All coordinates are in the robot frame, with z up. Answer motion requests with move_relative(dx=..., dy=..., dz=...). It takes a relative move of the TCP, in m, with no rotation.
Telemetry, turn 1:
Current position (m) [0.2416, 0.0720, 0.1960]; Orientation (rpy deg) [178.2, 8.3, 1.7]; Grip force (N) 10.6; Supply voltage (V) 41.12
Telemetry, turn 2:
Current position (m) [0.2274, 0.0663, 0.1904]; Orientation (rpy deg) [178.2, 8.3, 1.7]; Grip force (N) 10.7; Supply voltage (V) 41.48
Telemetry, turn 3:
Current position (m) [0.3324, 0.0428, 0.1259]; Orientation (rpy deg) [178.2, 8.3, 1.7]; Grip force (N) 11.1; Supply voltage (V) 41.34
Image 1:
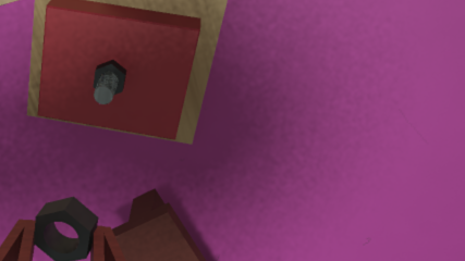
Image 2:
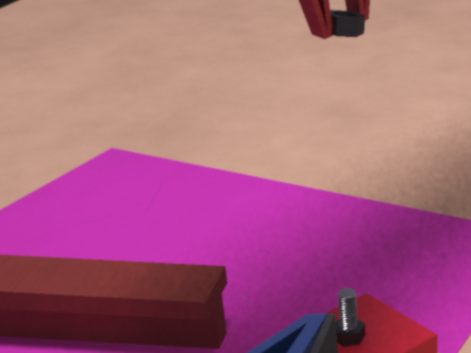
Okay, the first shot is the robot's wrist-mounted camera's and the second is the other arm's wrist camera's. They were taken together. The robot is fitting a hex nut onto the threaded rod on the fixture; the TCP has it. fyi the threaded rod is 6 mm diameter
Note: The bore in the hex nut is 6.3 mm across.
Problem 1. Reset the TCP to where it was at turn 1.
move_relative(dx=-0.0908, dy=0.0292, dz=0.0701)
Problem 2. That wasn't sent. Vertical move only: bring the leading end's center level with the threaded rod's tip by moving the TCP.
move_relative(dx=0.0000, dy=0.0000, dz=-0.0891)
